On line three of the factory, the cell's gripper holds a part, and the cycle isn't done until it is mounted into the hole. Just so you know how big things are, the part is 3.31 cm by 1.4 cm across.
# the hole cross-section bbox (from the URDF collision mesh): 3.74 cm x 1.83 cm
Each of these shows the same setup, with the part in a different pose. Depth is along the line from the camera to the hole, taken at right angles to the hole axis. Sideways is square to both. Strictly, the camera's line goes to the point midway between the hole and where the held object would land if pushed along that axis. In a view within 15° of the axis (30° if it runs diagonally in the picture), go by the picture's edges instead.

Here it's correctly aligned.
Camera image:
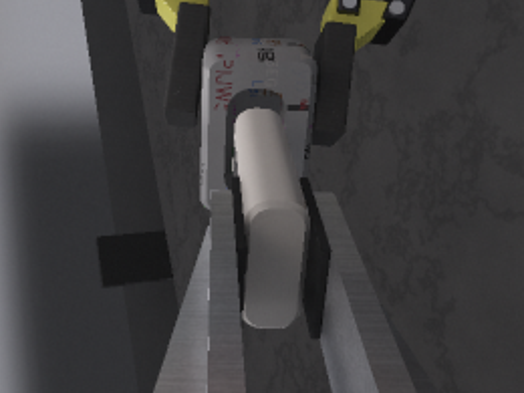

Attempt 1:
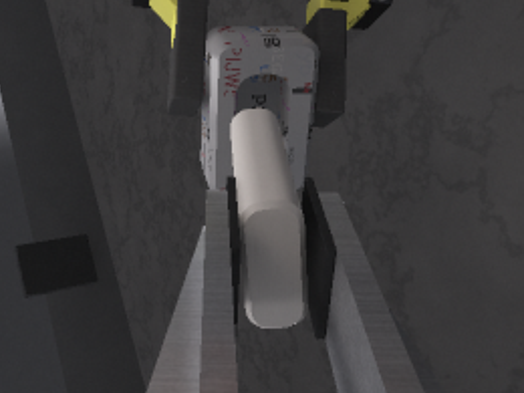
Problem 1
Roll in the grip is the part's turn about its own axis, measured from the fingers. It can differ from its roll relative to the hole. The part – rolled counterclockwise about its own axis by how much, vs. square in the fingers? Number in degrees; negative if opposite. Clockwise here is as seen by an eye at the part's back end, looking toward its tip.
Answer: +6.9

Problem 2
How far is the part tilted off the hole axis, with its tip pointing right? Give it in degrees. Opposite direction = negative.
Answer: +7.4
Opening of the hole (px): [261, 129]

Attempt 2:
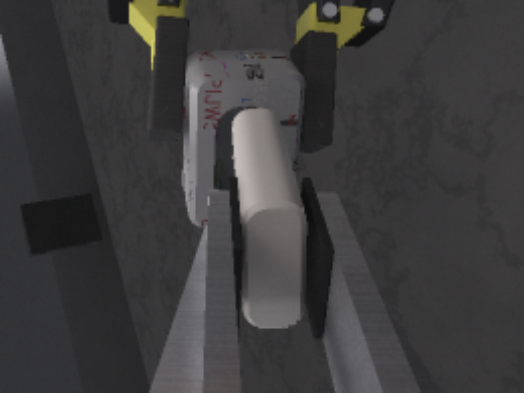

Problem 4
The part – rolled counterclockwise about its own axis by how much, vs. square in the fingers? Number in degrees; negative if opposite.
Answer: +4.1

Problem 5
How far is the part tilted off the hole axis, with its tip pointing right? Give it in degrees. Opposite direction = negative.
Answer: +5.8
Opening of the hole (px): [243, 162]

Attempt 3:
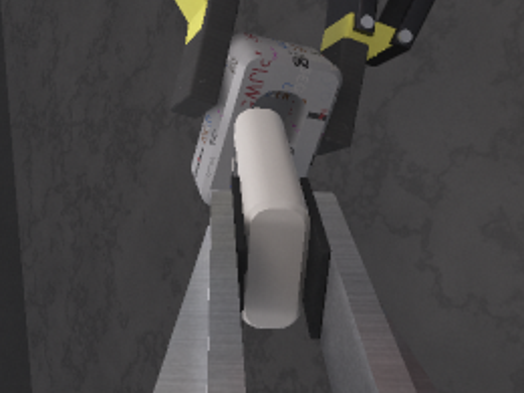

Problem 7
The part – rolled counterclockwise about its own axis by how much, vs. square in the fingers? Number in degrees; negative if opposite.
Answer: 0.0

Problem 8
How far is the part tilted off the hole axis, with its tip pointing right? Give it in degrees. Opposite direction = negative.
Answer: +11.5
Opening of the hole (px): [268, 146]

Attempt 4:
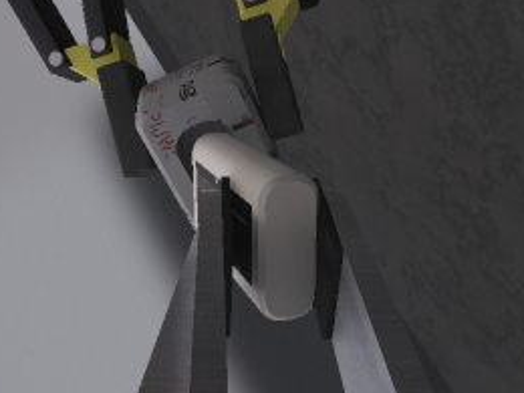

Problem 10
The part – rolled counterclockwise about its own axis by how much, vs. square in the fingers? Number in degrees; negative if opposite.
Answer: +2.6

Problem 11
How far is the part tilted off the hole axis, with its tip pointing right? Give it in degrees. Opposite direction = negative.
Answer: -14.6
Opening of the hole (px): [220, 174]

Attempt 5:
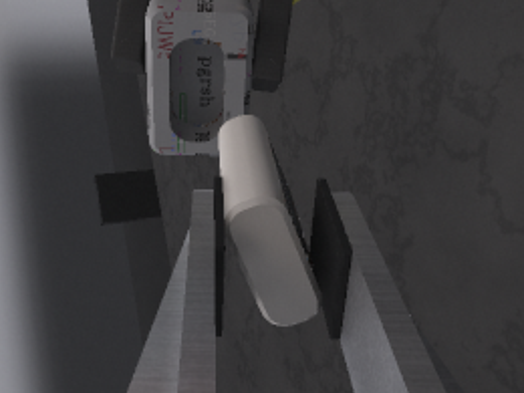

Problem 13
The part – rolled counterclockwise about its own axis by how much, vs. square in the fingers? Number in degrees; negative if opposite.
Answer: +23.8

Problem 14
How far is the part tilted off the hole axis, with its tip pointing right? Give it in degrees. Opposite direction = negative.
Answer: -1.0
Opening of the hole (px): [196, 92]

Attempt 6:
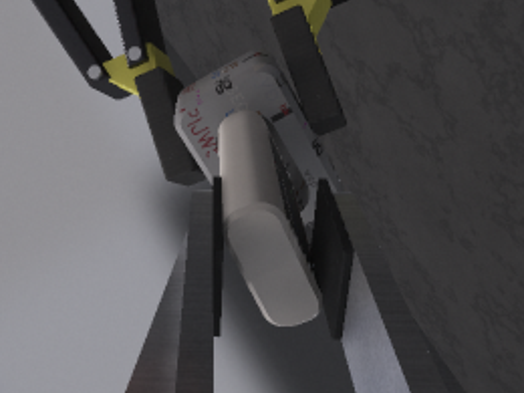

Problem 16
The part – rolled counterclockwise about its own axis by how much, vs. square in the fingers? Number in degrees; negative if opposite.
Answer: +26.3

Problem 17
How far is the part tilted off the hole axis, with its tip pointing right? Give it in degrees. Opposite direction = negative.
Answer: 0.0
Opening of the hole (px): [263, 169]
